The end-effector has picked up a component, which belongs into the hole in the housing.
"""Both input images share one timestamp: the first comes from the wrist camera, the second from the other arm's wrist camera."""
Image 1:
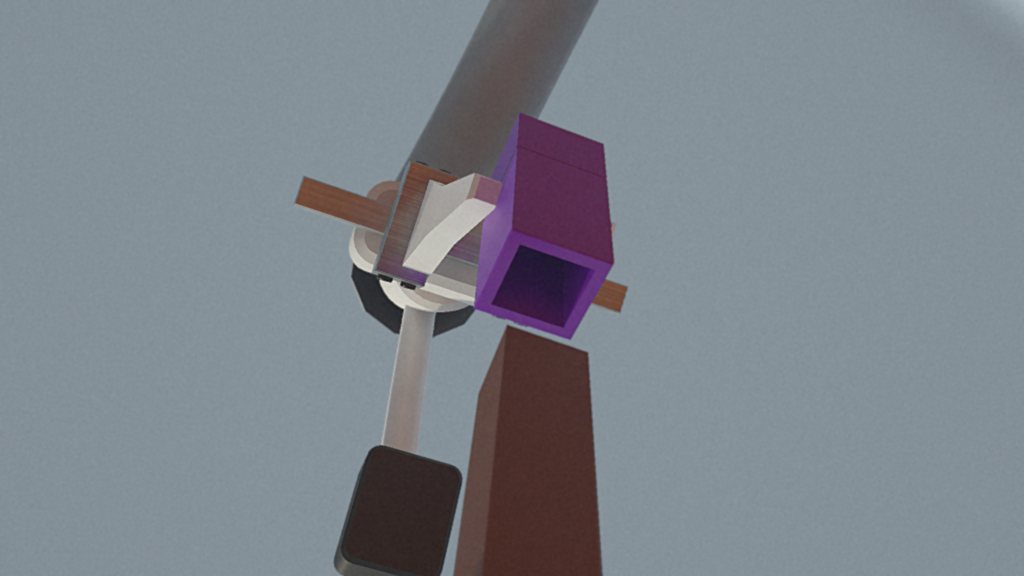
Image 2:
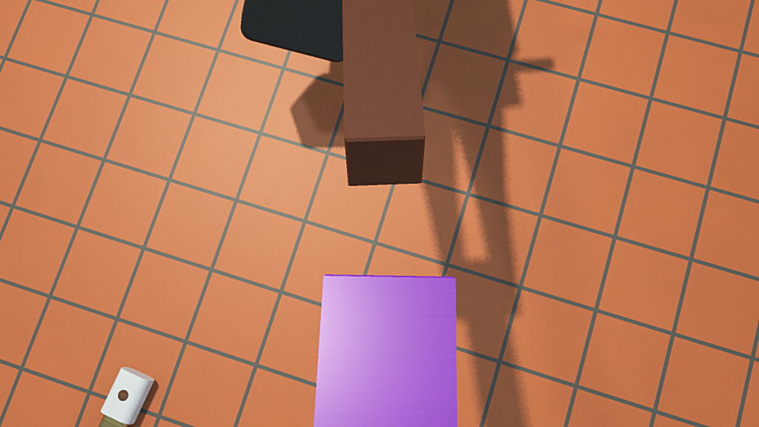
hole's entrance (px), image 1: [542, 287]
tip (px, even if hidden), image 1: [532, 371]
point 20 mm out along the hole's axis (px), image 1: [541, 351]
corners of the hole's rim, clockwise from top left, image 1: [519, 244], [595, 270], [563, 328], [490, 304]
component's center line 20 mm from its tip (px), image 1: [529, 435]
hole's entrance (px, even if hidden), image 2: [390, 293]
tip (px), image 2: [385, 163]
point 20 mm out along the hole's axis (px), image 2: [393, 194]
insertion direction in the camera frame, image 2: [-0.03, 0.92, -0.39]
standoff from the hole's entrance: 27 mm
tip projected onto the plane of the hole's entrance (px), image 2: [381, 293]
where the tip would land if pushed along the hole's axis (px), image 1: [535, 283]
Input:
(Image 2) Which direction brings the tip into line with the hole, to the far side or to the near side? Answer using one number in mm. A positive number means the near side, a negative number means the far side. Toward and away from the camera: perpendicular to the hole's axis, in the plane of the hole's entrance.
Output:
+1
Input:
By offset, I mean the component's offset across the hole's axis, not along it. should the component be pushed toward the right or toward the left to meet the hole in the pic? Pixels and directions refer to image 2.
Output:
toward the right
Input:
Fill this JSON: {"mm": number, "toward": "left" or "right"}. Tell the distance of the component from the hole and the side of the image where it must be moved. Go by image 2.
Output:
{"mm": 2, "toward": "right"}
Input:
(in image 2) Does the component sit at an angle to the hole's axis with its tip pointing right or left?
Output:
right
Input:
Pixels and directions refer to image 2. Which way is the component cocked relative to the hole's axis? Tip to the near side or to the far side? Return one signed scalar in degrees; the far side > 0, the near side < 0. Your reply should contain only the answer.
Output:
-10
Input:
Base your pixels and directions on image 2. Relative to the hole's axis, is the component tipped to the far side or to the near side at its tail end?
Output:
far side
